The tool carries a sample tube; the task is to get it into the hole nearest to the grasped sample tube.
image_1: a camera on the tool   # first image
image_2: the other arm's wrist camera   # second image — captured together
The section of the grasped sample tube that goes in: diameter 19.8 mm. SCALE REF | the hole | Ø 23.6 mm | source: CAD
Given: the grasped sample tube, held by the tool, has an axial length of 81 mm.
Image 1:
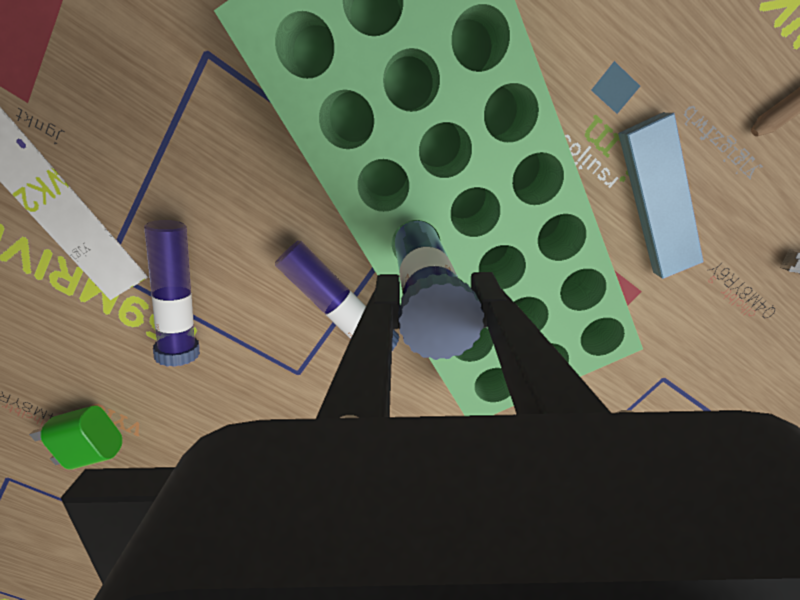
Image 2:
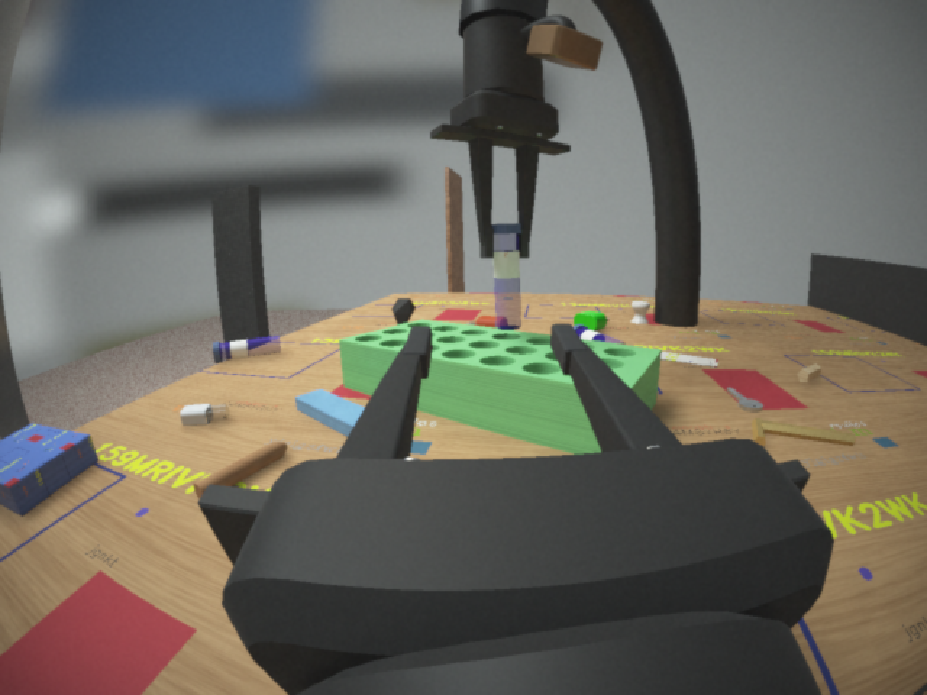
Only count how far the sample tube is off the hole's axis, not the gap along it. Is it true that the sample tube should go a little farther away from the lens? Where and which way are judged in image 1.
Yes
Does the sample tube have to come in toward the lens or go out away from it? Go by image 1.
out
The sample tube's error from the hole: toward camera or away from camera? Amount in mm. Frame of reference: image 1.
Toward camera, 3.8 mm.
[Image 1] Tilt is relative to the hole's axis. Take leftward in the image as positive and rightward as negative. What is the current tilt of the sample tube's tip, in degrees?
2°
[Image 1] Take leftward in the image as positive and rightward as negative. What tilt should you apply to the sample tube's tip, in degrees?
-2°
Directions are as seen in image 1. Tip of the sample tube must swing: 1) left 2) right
2
